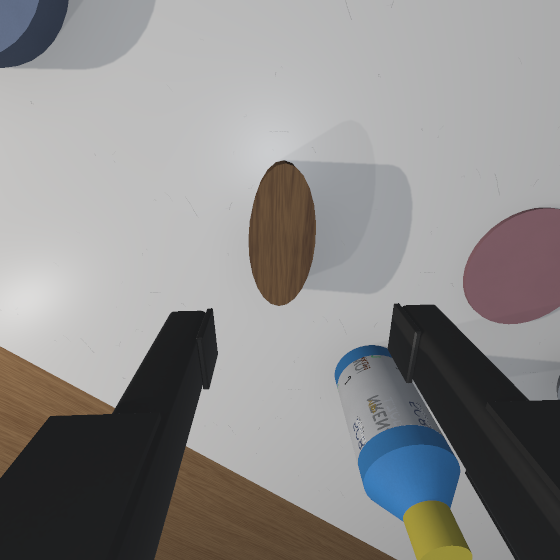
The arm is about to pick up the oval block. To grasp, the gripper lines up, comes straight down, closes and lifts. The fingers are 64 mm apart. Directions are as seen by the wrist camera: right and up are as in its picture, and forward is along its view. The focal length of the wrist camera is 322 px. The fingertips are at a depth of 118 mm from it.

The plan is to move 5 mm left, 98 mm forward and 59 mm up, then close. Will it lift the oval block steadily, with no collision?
Yes

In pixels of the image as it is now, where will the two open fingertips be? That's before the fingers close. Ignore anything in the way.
[238, 220] and [333, 218]
